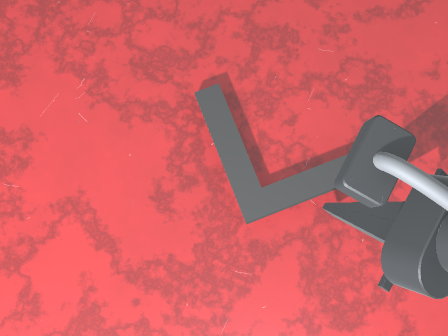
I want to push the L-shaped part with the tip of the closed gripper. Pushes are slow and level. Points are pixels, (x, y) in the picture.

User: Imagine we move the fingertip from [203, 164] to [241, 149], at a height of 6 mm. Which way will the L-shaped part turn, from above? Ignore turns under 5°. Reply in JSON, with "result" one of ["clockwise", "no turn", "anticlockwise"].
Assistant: {"result": "clockwise"}
